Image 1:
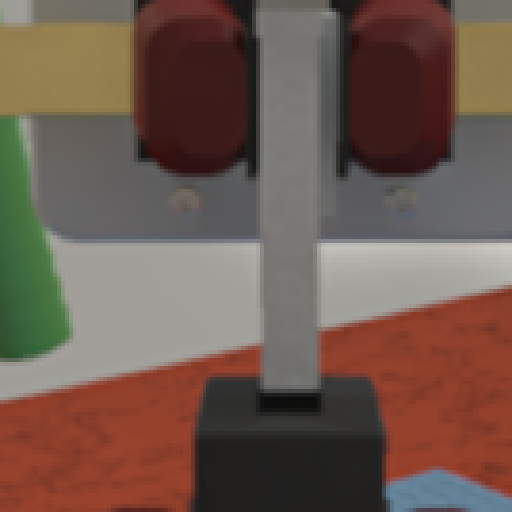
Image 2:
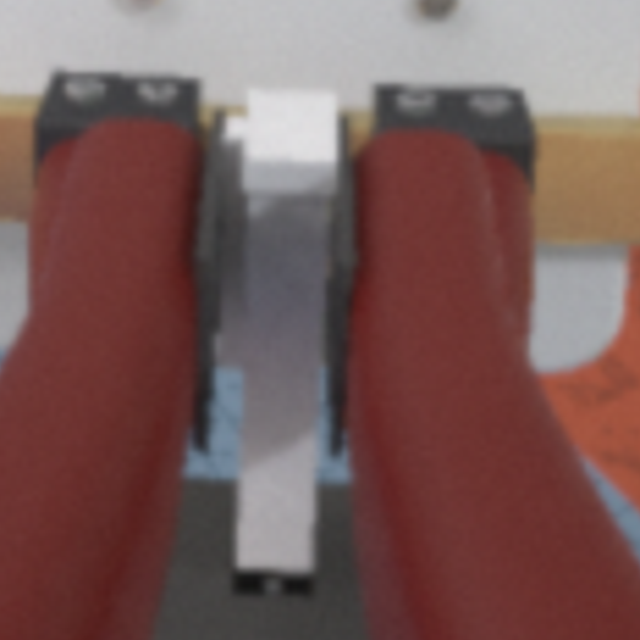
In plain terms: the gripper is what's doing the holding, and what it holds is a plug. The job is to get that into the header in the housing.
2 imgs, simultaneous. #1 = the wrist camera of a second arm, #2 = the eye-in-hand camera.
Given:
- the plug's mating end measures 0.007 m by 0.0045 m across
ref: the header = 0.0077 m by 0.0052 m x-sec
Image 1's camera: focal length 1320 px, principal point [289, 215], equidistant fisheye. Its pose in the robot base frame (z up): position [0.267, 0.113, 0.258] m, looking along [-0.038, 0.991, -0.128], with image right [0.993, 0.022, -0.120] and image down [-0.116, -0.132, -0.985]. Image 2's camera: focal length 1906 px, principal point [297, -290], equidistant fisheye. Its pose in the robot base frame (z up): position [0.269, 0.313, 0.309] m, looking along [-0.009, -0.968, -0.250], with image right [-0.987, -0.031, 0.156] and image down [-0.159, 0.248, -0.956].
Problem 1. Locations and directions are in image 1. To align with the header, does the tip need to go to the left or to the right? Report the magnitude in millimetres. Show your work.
Tip at [289, 381], header at [289, 401]
Gap along the axis ≈ 1.6 mm
Pushed straight in, it lands at [289, 401]
Its miss has a component of 0.0 px to the right
Scale that way ≈ 12.29 px/mm
Offset = 0.0 / 12.29 = 0.0 mm
=> 0.0 mm
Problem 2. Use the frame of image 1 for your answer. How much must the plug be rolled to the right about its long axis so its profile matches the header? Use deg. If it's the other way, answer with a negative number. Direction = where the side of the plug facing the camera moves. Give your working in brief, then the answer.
Across its tip, its midline runs from [262, 381] to [317, 381]
Matched to the header, that would run from [262, 381] to [317, 381]
So it's rolled about 0°
=> 0
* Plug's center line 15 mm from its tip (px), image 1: [289, 196]
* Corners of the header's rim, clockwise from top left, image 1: [258, 388], [320, 388], [322, 414], [256, 414]
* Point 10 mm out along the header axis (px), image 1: [289, 279]
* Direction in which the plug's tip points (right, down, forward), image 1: [0.00, 0.99, 0.13]
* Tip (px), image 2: [274, 537]
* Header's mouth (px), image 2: [274, 557]
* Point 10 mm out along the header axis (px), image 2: [279, 432]
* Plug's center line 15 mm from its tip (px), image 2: [282, 342]
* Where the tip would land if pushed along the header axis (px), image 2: [274, 557]
